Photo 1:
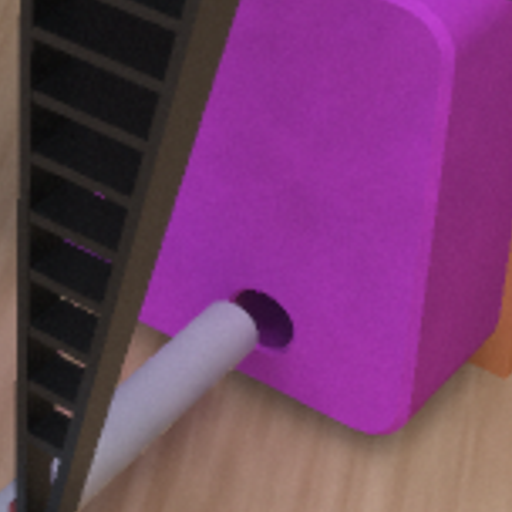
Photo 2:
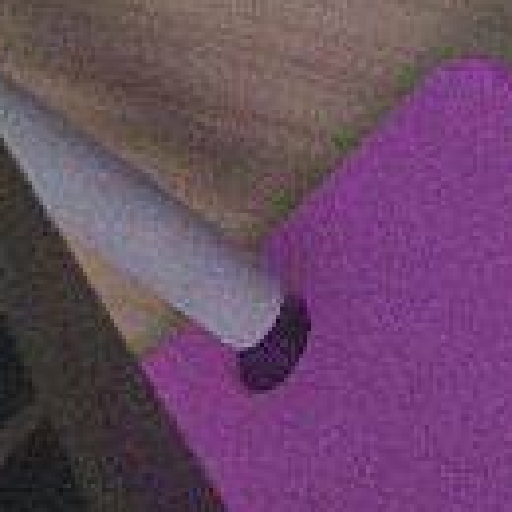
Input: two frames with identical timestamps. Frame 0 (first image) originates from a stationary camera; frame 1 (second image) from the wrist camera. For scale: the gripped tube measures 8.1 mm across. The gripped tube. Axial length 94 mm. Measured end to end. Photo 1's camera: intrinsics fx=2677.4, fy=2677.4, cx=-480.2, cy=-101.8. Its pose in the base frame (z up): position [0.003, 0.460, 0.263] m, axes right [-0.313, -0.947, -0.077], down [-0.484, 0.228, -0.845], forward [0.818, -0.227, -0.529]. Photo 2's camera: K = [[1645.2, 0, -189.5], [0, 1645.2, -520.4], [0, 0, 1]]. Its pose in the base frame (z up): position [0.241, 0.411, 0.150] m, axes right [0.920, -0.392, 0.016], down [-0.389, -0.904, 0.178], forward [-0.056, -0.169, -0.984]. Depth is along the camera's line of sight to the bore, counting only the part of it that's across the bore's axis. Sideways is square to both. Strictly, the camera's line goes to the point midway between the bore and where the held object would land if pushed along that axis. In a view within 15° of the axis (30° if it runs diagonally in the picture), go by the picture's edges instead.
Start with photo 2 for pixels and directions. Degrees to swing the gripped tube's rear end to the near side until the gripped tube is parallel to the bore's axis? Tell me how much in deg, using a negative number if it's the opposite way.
-2
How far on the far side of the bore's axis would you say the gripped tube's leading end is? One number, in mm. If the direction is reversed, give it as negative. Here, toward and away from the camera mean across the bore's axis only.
-1.5
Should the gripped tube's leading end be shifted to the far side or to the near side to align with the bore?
far side
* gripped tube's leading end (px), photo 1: [231, 327]
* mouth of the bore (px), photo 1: [260, 321]
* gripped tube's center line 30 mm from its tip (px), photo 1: [106, 440]
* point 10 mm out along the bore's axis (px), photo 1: [219, 359]
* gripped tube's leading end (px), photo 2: [250, 304]
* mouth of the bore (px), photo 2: [268, 338]
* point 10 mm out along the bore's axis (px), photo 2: [190, 277]
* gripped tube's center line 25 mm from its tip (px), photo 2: [48, 159]
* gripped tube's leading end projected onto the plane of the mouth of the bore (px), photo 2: [285, 332]
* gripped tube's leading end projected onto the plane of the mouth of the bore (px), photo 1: [249, 310]
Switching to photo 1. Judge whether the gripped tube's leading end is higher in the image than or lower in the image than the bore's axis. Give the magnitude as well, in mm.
higher, 2.0 mm
